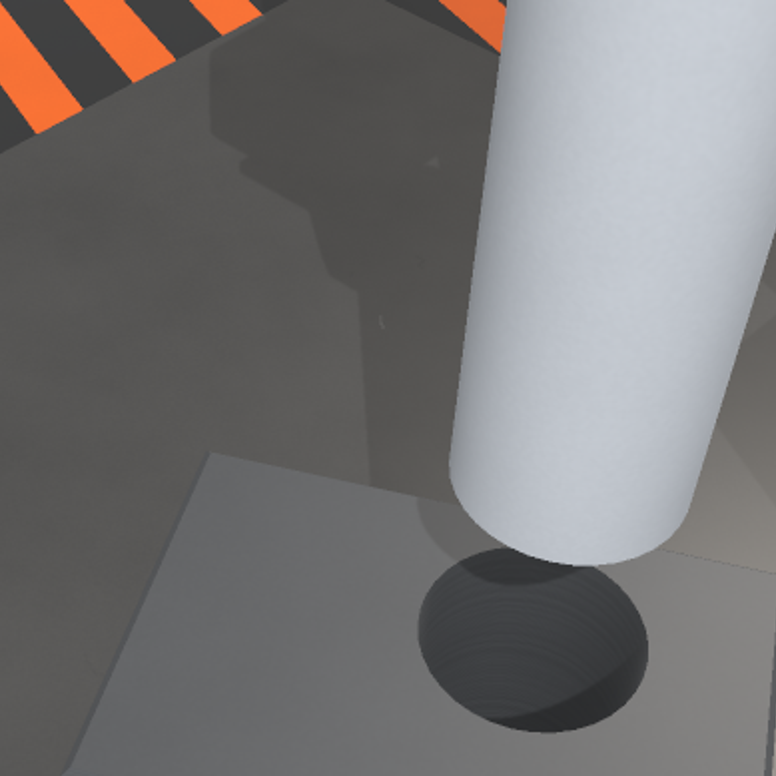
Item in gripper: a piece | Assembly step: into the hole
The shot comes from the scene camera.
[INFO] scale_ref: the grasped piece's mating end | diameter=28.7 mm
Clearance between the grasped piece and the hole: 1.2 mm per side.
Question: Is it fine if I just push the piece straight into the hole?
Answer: Yes. It's lined up and straight, so slide it straight in.
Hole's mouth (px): [532, 634]
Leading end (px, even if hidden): [568, 478]
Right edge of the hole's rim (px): [647, 661]
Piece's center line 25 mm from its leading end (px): [602, 319]

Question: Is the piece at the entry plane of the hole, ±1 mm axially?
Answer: No
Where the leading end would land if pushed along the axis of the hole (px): [534, 632]
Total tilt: 0°
